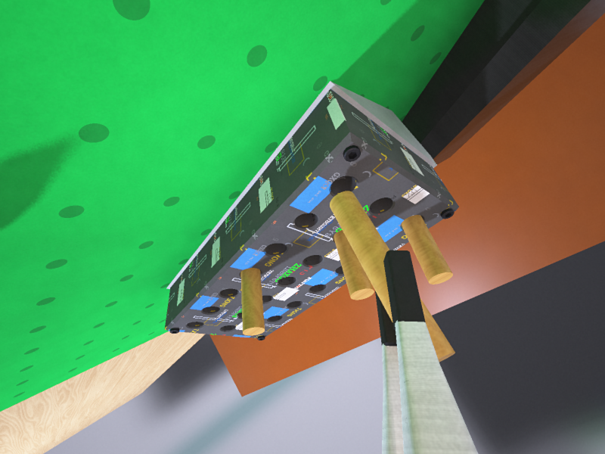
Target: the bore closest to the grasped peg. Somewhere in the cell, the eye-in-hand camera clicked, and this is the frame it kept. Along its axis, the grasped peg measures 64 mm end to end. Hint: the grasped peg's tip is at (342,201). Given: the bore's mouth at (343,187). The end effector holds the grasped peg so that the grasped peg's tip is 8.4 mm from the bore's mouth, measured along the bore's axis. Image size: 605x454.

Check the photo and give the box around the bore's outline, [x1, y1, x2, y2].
[330, 177, 356, 196]
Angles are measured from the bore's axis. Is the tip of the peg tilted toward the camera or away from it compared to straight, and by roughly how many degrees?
Toward the camera, 3°
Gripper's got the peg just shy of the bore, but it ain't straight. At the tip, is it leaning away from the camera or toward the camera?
Toward
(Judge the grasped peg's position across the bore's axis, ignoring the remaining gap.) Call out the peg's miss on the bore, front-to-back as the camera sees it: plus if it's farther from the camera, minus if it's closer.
-1.7 mm
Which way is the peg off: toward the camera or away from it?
Toward the camera, 1.7 mm.
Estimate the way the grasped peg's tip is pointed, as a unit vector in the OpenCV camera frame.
[-0.33, -0.73, 0.59]
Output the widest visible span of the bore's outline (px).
27
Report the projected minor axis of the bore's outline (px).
18
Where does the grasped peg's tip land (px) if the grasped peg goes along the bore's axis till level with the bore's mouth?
(337,186)
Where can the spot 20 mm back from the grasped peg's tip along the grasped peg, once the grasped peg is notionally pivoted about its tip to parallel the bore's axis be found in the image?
(355,240)
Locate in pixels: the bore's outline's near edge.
(340,178)
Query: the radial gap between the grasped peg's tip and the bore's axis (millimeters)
3.0
